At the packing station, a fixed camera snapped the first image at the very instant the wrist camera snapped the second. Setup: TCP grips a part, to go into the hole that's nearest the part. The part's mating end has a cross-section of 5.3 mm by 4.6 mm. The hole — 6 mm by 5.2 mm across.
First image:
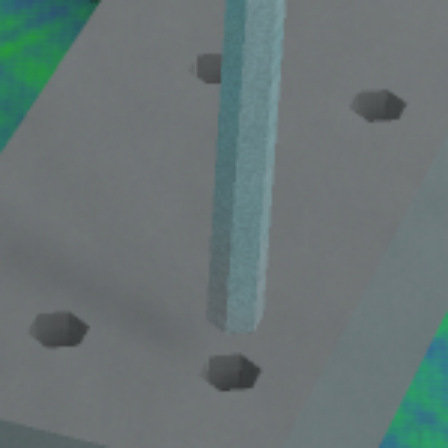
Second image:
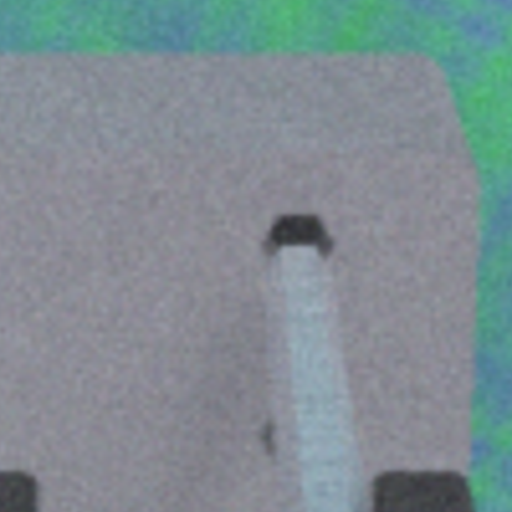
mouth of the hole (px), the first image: (230, 372)
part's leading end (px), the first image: (234, 320)
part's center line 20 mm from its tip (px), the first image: (246, 139)
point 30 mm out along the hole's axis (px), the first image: (248, 102)
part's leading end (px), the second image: (297, 272)
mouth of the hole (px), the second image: (297, 245)
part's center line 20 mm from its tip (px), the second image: (309, 380)
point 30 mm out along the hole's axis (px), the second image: (315, 406)
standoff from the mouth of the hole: 5.9 mm
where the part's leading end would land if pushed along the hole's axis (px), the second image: (294, 245)
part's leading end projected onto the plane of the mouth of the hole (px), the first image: (231, 371)
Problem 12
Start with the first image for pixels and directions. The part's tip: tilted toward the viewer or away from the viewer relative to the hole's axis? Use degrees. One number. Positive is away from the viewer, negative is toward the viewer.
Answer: 0
